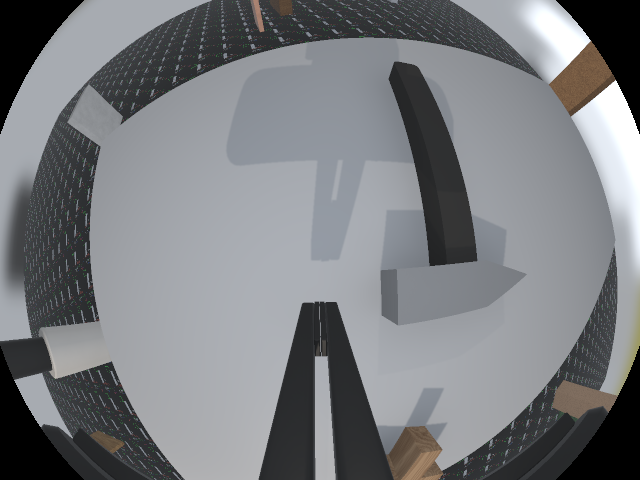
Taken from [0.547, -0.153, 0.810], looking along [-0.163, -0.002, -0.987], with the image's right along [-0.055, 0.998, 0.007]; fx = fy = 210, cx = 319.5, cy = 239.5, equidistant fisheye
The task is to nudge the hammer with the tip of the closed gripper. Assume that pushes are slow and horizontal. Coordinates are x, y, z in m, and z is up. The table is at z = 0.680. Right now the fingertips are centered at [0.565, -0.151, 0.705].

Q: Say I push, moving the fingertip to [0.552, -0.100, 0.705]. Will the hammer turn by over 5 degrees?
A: No

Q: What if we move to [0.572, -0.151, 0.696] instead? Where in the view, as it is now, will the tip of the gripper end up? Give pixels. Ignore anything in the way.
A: [318, 318]

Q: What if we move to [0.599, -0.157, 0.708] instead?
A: [303, 371]
